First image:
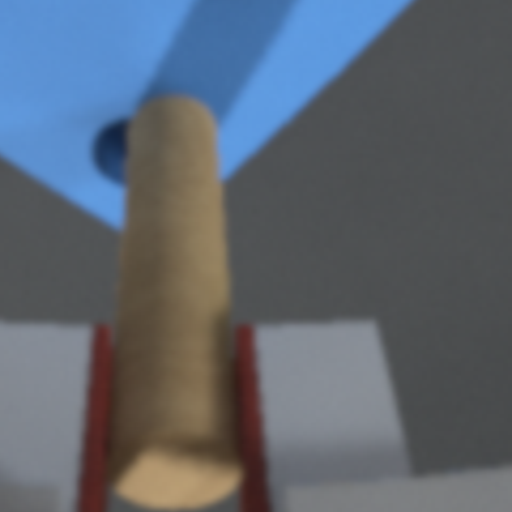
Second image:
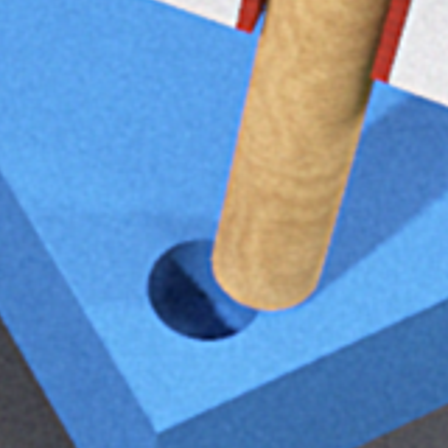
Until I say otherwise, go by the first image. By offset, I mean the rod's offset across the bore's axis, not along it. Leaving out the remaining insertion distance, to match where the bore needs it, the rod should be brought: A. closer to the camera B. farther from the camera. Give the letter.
B
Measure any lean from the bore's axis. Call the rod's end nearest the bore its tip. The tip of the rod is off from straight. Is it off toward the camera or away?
away
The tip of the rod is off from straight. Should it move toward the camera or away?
toward
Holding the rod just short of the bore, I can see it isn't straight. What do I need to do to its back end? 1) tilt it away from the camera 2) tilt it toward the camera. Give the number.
1
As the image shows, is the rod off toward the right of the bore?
Yes
